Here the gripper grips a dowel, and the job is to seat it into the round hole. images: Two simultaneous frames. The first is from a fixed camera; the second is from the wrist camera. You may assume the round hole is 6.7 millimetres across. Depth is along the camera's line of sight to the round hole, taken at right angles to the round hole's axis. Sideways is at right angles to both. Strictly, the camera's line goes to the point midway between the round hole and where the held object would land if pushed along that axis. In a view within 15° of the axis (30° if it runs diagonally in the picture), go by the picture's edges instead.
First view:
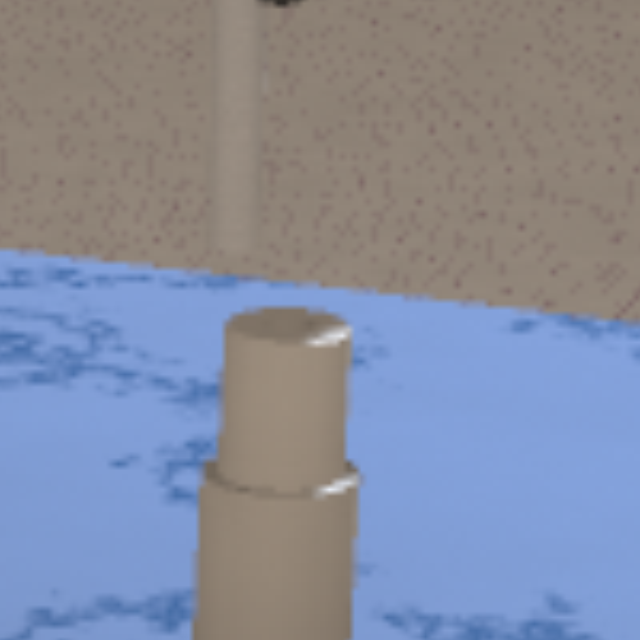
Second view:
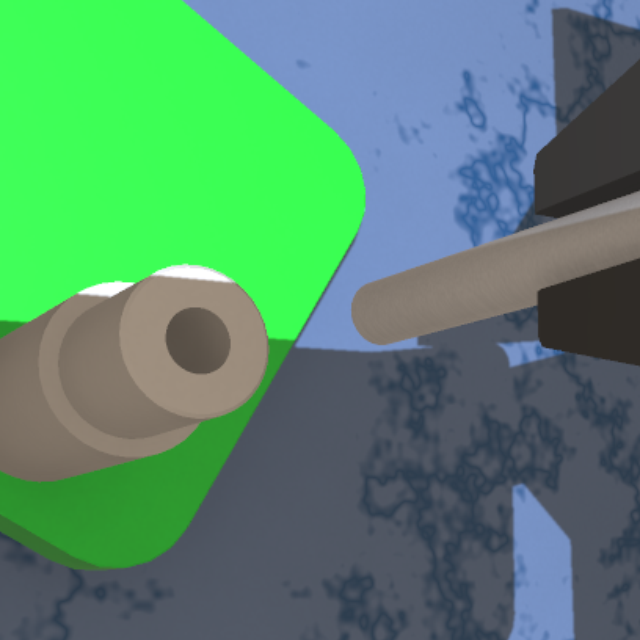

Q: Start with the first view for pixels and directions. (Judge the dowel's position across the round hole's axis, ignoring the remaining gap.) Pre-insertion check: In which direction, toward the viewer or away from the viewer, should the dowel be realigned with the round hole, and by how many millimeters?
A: Away from the viewer, 11 mm
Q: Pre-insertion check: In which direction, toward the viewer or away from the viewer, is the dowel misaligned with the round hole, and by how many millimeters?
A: Toward the viewer, 11 mm
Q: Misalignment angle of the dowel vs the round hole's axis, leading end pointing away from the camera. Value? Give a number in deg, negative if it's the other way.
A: -1
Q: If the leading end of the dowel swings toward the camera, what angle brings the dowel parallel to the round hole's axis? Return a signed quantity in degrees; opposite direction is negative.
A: -1
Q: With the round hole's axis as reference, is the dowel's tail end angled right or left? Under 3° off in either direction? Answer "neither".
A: neither
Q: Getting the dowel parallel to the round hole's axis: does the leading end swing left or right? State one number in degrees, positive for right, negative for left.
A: -1
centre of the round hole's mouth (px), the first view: x=288, y=324
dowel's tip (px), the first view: x=233, y=245
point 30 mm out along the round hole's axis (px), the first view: x=302, y=76
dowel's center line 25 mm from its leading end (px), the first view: x=238, y=31
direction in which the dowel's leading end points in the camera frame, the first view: [0.03, 0.90, 0.43]
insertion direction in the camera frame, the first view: [0.01, 0.90, 0.44]
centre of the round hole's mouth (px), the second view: x=198, y=340
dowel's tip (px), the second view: x=379, y=313
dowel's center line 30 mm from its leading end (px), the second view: x=574, y=254
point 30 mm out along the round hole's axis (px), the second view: x=349, y=277
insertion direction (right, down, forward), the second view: [-0.63, 0.10, 0.77]
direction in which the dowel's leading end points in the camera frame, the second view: [-0.63, 0.07, 0.77]
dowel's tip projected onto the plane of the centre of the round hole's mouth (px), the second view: x=317, y=335
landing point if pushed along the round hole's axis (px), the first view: x=228, y=349
